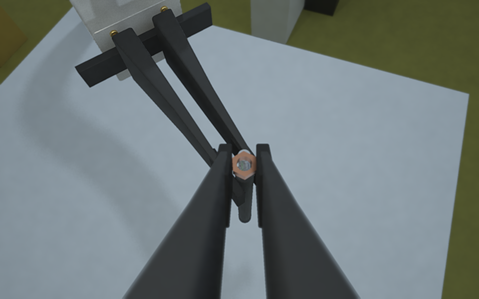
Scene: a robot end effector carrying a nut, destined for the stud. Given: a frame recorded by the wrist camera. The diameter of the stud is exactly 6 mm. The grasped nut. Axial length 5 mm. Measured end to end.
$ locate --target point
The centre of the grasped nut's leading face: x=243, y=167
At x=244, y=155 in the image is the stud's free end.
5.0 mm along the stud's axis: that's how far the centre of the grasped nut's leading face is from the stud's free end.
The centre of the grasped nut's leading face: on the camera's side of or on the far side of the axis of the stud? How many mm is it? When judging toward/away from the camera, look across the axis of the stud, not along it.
Camera's side, 7.6 mm

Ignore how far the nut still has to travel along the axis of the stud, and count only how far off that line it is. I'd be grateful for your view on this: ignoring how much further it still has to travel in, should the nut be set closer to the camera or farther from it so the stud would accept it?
farther

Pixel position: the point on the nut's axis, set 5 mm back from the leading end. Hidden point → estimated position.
x=244, y=163

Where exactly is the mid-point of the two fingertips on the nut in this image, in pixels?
x=244, y=166

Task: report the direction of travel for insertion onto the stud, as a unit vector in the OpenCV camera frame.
[0.02, 0.40, 0.92]

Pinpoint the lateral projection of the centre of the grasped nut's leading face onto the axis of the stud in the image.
x=244, y=150

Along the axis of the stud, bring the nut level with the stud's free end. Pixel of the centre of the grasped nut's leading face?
x=243, y=171
